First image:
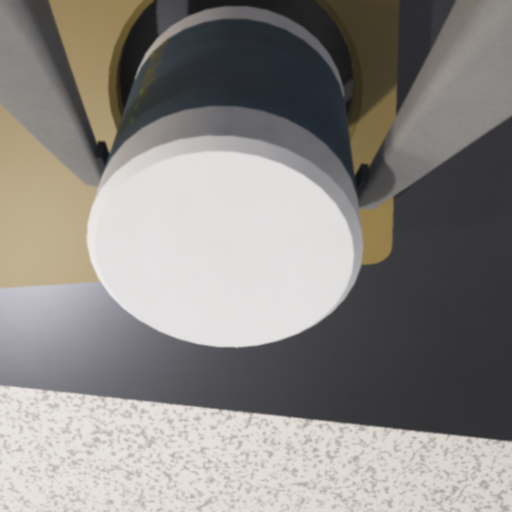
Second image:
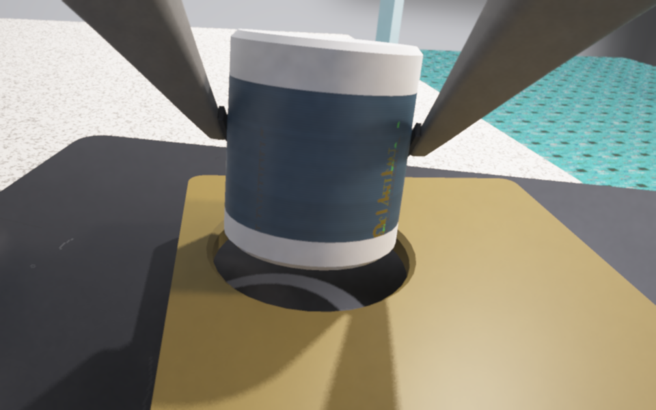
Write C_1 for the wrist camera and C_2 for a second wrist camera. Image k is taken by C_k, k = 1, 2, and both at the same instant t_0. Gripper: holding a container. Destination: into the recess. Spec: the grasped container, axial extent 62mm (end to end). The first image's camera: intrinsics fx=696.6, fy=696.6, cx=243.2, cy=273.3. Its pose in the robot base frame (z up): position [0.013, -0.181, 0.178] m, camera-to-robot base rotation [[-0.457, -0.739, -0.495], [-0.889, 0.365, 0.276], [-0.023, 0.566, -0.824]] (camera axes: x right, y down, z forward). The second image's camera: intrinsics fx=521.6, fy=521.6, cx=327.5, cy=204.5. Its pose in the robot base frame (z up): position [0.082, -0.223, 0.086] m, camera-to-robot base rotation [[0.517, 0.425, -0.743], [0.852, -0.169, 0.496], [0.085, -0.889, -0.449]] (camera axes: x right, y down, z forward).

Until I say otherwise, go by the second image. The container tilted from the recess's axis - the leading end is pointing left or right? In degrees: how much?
Left, 0.5 degrees

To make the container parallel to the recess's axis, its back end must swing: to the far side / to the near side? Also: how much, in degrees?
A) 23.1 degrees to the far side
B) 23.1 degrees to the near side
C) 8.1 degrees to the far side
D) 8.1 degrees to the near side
D
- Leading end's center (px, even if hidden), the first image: (238, 107)
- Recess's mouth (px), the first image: (235, 99)
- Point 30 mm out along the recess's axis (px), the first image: (230, 145)
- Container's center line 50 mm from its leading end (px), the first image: (227, 223)
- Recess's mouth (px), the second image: (312, 245)
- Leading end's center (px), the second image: (310, 235)
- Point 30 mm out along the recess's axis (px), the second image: (319, 162)
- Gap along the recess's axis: 3.8 mm
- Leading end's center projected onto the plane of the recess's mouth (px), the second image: (309, 244)
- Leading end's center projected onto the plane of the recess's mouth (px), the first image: (239, 101)

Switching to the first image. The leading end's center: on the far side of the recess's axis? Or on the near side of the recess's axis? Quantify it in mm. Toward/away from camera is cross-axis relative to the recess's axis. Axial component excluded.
Far side, 0.5 mm

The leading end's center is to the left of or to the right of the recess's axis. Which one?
Right
